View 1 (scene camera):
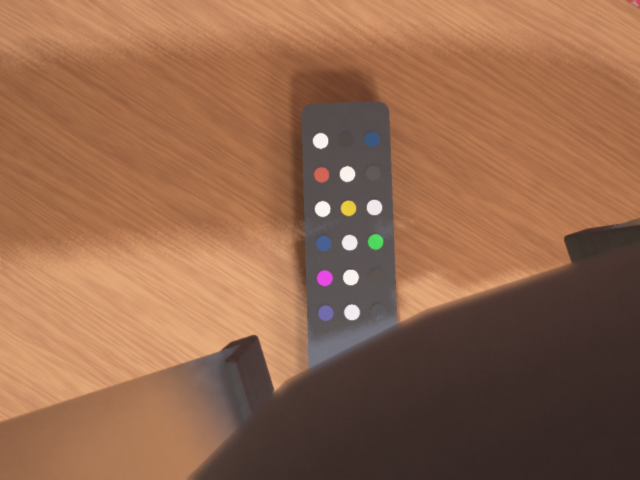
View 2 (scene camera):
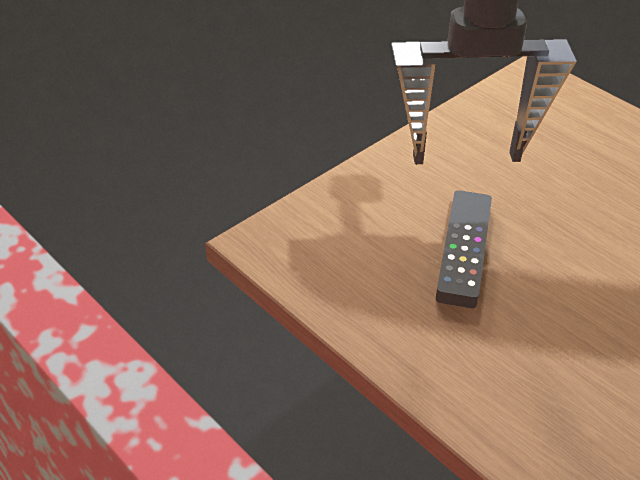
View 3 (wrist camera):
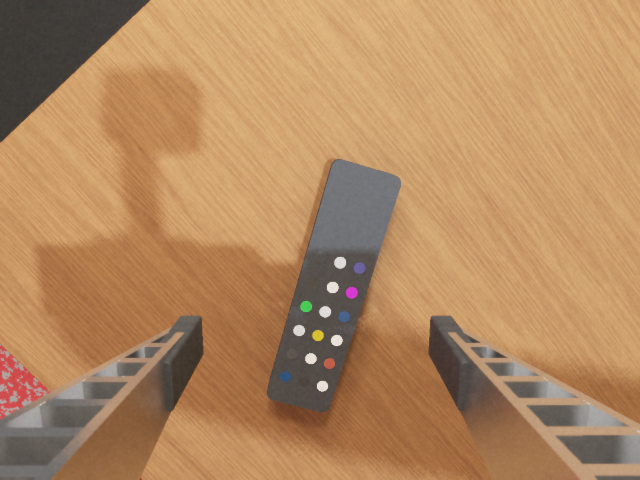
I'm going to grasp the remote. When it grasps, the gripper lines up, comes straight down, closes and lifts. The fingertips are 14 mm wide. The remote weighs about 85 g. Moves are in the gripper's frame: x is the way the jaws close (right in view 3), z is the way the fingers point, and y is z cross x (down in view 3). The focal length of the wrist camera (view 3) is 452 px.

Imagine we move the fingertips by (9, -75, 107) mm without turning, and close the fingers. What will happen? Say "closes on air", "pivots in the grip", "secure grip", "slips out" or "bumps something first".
closes on air

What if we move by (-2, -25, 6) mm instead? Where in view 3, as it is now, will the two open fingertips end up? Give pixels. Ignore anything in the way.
(199, 268) and (424, 268)

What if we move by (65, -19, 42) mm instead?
(361, 260) and (546, 260)

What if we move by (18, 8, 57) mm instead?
(267, 304) and (437, 304)

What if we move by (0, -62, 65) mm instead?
(228, 165) and (403, 165)
